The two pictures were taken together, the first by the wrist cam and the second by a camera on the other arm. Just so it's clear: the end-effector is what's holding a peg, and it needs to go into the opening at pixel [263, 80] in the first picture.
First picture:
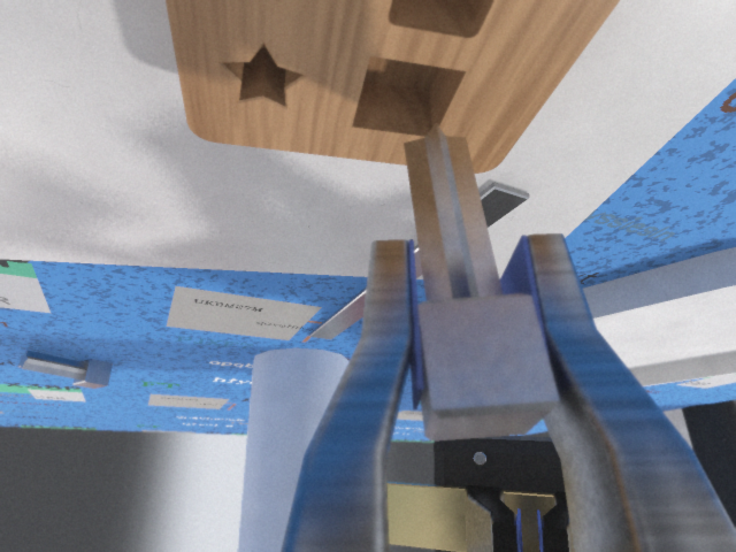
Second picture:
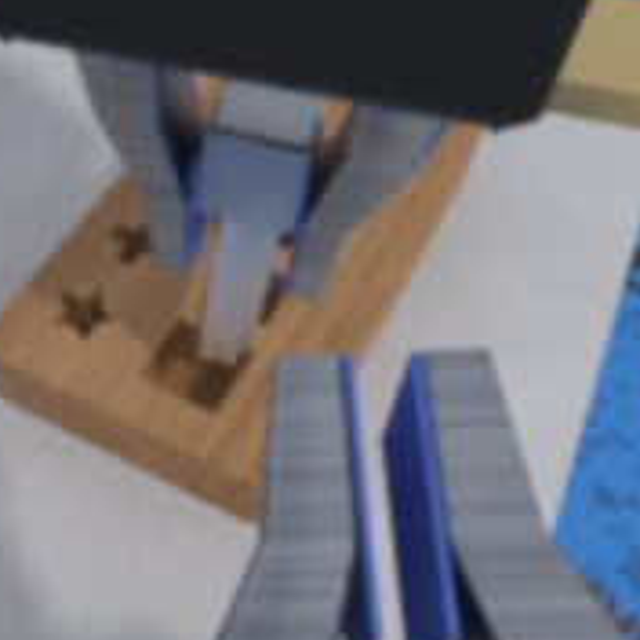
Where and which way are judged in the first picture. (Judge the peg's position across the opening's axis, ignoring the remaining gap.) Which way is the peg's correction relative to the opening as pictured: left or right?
Left
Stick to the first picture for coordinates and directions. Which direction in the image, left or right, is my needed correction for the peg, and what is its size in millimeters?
Left, 36 mm
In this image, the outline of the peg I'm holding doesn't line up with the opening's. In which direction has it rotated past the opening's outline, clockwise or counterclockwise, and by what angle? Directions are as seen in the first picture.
Counterclockwise, 15°.
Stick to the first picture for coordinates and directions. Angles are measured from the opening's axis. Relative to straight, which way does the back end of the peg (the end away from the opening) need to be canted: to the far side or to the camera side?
Far side
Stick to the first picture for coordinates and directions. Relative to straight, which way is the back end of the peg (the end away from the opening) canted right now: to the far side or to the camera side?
Camera side
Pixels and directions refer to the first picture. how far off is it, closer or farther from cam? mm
farther, 7 mm
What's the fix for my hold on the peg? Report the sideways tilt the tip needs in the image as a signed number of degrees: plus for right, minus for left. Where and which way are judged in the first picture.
3°
